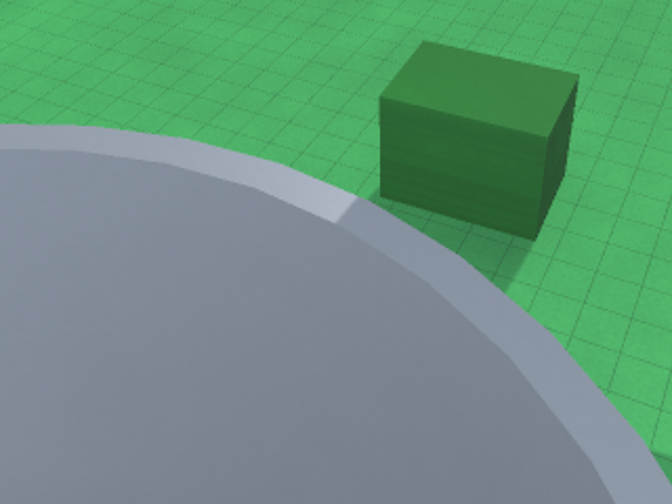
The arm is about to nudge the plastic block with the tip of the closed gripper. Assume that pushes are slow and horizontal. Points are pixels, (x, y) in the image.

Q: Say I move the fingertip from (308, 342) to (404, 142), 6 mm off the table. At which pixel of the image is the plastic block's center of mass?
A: (477, 137)

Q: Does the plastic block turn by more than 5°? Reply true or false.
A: true
